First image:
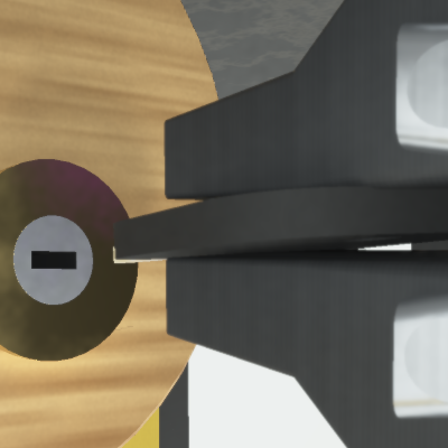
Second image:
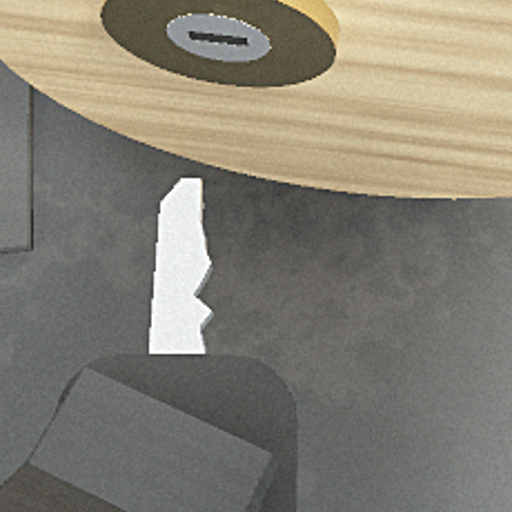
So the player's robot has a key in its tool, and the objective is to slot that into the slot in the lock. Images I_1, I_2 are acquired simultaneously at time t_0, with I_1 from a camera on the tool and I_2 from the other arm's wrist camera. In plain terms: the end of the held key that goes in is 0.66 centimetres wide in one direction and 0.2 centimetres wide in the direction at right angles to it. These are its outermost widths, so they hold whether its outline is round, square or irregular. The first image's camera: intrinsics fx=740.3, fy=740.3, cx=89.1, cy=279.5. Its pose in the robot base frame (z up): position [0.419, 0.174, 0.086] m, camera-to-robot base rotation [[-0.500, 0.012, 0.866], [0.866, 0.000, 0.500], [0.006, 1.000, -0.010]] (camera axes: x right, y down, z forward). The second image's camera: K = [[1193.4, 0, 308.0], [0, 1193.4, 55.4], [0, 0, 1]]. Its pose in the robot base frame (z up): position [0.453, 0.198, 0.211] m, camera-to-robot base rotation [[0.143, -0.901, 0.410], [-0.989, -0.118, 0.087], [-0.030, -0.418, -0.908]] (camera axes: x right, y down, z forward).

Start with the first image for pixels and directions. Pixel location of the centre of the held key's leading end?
(121, 254)
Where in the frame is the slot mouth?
(54, 260)
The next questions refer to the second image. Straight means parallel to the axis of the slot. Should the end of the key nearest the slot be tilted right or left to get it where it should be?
right
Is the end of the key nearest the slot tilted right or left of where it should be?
left
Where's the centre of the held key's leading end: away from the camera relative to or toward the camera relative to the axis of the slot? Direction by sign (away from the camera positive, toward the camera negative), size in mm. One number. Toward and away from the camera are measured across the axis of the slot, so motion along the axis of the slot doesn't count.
-0.1
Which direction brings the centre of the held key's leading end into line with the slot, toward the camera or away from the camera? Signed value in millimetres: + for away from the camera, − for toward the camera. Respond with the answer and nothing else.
0.1
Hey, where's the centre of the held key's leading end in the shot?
(192, 180)
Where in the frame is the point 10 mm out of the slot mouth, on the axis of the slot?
(203, 115)
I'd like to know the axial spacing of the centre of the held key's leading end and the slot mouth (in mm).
18.0 mm
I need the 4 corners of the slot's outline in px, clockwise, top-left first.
(187, 30), (246, 37), (248, 46), (190, 39)
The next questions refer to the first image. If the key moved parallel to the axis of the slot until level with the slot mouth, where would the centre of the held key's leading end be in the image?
(52, 260)
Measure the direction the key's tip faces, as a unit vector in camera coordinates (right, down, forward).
[-0.39, 0.03, 0.92]
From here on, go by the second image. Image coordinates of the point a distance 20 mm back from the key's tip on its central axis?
(180, 358)
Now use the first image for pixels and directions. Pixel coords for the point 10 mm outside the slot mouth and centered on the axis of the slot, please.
(89, 257)
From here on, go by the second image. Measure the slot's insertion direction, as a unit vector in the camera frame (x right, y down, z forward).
[0.14, -0.90, 0.41]
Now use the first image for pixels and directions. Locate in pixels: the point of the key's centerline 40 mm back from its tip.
(366, 218)
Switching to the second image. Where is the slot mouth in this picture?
(218, 38)
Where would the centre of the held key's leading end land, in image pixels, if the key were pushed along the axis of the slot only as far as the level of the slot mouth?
(220, 38)
